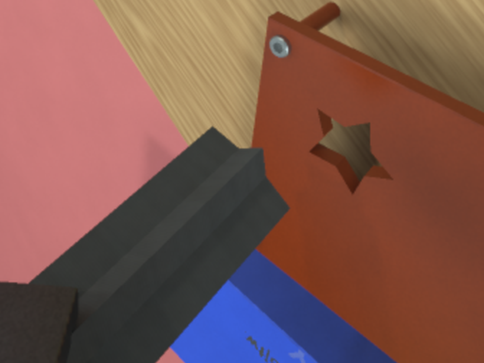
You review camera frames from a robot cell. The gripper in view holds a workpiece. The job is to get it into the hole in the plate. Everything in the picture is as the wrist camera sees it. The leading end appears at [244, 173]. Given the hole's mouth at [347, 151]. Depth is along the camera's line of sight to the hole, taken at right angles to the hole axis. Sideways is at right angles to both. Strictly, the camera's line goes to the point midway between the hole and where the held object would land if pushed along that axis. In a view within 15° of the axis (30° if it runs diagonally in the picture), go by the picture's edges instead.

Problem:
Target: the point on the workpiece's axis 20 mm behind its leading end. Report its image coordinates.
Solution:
[177, 239]
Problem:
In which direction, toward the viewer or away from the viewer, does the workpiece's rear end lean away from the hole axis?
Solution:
Away
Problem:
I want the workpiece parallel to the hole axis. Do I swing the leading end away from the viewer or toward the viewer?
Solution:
Away
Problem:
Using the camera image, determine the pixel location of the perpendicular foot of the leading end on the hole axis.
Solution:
[279, 224]
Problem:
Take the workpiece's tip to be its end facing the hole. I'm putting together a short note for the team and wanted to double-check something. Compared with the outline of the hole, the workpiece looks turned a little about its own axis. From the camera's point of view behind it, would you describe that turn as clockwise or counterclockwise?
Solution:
Clockwise
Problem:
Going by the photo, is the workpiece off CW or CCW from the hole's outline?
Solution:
It's off 3° CW.
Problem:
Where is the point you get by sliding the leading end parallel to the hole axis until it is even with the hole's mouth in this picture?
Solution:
[316, 109]
